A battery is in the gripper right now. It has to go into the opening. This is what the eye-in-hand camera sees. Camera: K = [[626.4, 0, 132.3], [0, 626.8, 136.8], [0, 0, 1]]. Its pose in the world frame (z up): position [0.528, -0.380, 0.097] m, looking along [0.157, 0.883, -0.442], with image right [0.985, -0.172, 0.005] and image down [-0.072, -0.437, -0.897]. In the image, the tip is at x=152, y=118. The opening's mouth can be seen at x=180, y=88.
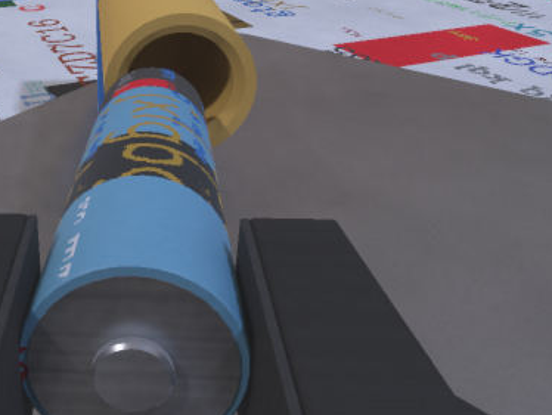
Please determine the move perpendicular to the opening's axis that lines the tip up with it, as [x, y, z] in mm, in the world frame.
[5.1, -0.5, 4.8]

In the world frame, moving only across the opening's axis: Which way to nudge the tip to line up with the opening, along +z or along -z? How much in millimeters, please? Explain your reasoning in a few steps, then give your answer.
Move right ≈ 6.3 mm, along [0.95, -0.10, 0.29]
Move farther from the camera ≈ -3.2 mm, along [0.28, -0.03, -0.96]
z: 6.3 × 0.29 + -3.2 × -0.96 = 4.9 mm
=> +z, 4.9 mm

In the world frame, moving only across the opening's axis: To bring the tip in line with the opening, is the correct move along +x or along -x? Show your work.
Move right ≈ 6.3 mm, along [0.95, -0.10, 0.29]
Move farther from the camera ≈ -3.2 mm, along [0.28, -0.03, -0.96]
x: 6.3 × 0.95 + -3.2 × 0.28 = 5.1 mm
=> +x

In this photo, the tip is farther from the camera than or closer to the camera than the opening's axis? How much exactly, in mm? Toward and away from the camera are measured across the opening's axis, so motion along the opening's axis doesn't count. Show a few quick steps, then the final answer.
Tip at x=152, y=118, opening at x=180, y=88
Gap along the axis ≈ 1.6 mm
Pushed straight in, it lands at x=151, y=114
Its miss has a component of 16.4 px farther from the camera
Scale that way ≈ 5.2 px/mm
Offset = 16.4 / 5.2 = 3.2 mm
=> Farther, 3.2 mm

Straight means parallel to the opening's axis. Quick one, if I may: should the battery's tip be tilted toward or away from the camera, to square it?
Toward
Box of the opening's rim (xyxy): [126, 35, 235, 137]
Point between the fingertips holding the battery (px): x=137, y=285
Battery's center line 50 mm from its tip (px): x=140, y=267
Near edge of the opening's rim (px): x=166, y=37
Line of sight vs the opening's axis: 23 degrees
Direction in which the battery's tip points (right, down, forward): [0.05, -0.33, 0.94]
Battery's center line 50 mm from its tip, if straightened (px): x=197, y=318
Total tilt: 10 degrees
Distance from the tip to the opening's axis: 7.0 mm
